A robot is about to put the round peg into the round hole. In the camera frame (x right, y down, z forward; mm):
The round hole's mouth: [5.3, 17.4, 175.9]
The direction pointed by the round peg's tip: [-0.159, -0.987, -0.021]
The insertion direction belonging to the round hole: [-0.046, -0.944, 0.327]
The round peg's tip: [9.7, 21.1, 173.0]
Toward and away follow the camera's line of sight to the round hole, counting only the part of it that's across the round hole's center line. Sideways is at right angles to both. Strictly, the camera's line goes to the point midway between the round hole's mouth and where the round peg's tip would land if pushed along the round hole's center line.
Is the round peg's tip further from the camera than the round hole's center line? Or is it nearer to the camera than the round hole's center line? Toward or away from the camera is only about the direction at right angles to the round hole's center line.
nearer

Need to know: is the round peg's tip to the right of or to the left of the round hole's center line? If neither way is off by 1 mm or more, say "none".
right

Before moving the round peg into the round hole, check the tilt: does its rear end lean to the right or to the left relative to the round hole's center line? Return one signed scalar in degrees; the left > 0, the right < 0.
-6

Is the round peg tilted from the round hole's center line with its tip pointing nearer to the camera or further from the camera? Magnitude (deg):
nearer, 21 deg
